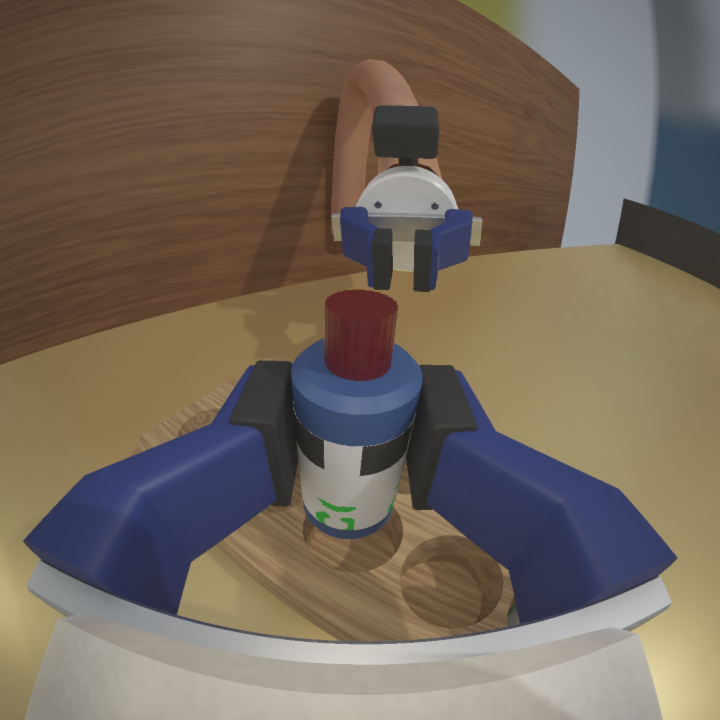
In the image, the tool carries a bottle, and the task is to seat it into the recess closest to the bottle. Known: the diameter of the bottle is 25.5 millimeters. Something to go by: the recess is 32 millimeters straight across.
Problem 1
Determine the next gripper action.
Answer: It's lined up and straight, so guide it straight in.
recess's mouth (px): (353, 527)
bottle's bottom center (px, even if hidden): (347, 503)
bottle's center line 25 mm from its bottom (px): (351, 447)
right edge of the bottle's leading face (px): (385, 505)
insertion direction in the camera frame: [-0.03, 0.86, 0.51]
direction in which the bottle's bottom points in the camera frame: [-0.05, 0.85, 0.53]
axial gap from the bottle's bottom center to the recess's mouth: 14 mm
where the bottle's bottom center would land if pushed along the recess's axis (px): (347, 527)
